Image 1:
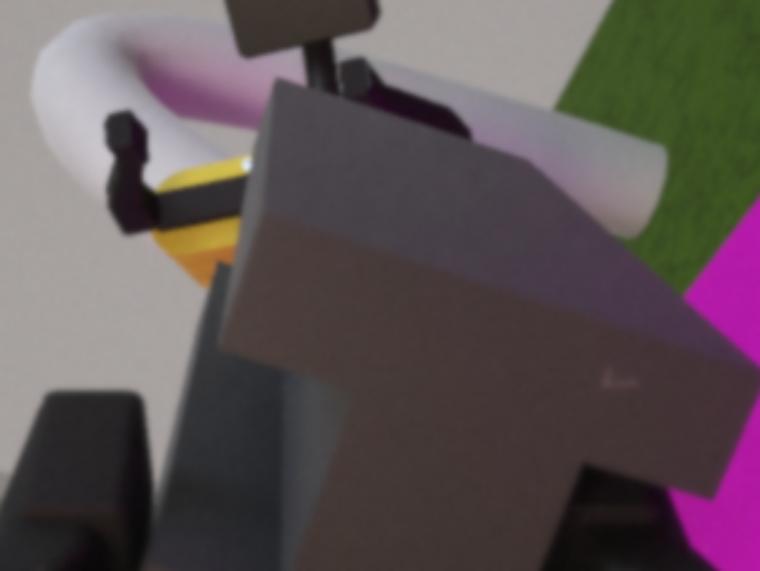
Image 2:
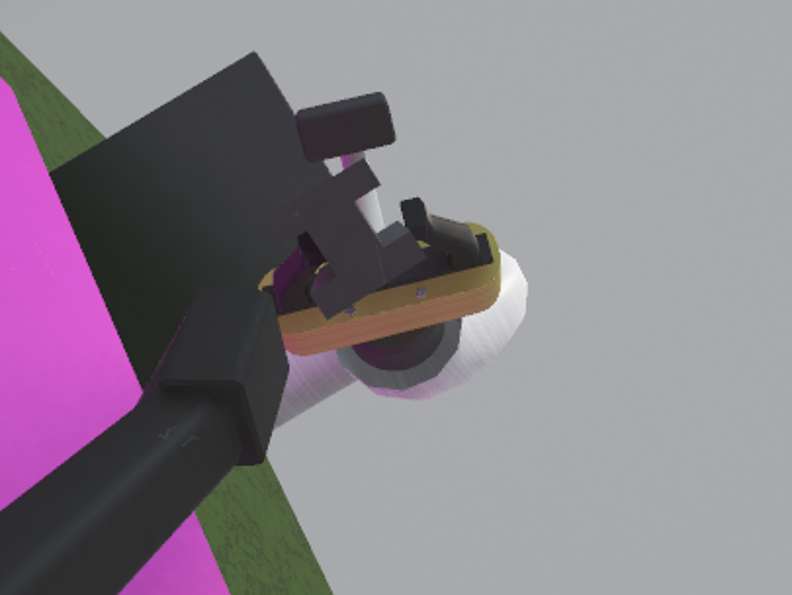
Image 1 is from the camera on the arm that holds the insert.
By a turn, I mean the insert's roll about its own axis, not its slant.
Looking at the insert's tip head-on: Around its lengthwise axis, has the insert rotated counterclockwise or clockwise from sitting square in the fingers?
Counterclockwise
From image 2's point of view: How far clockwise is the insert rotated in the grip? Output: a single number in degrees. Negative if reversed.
-18
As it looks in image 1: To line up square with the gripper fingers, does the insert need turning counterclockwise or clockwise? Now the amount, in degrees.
Counterclockwise, 18°
